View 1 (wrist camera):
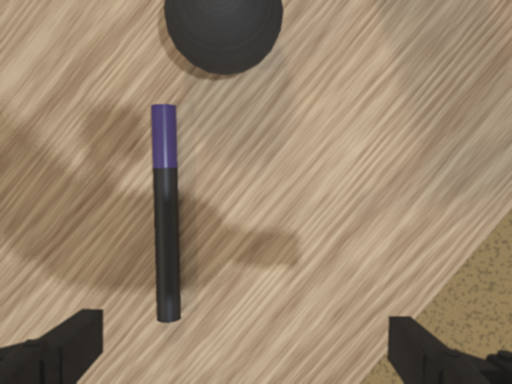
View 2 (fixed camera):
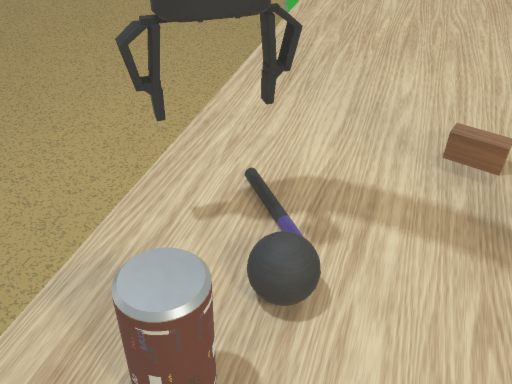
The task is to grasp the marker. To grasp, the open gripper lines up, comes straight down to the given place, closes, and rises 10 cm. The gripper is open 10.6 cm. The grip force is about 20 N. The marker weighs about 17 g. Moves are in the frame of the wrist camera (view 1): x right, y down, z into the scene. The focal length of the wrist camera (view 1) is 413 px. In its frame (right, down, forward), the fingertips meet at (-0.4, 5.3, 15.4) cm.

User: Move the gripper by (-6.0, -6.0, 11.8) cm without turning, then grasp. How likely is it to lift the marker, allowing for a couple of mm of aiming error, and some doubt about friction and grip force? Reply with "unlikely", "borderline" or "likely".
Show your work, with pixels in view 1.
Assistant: Open fingertips: (78, 179) and (238, 182)
Their height above the table: 0.6 cm
Way in: clear.
The fingers overlap it by 1.0 cm from their tips.
Width at the pads: 1.6 cm
Once gripped, the pads press on it head-on.
Weight: about 17 g
Center of mass: (166, 213), 2.1 cm horizontally from the middle of where it's gripped
The pads can hold that.
Answer: likely

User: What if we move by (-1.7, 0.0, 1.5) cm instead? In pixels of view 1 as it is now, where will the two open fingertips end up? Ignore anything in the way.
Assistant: (76, 318) and (334, 324)

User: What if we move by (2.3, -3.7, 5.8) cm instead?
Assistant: (189, 221) and (395, 226)

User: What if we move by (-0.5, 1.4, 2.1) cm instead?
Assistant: (109, 347) and (359, 353)

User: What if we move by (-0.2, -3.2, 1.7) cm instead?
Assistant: (113, 240) and (369, 245)

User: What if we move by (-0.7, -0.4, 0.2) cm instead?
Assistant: (87, 319) and (367, 325)

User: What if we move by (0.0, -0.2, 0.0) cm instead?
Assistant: (103, 325) and (387, 332)
